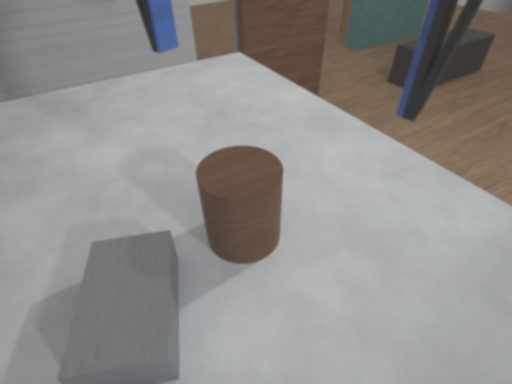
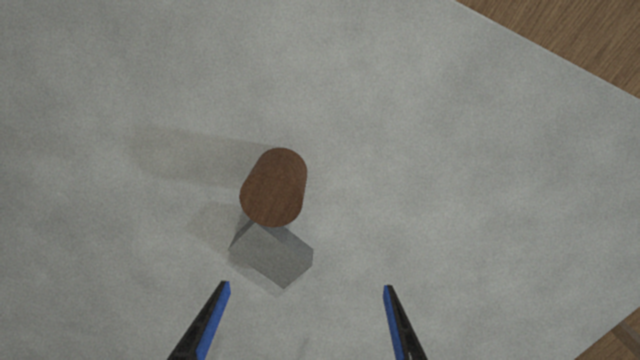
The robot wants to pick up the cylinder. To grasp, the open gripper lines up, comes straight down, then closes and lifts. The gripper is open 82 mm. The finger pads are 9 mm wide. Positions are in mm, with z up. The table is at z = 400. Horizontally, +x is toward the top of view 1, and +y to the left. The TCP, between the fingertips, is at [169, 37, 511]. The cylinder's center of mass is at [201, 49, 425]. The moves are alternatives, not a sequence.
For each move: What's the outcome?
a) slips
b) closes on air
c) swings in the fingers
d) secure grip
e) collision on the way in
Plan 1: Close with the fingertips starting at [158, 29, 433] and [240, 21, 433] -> a
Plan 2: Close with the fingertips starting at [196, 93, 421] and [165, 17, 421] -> a
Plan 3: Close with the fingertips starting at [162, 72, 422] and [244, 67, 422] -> a
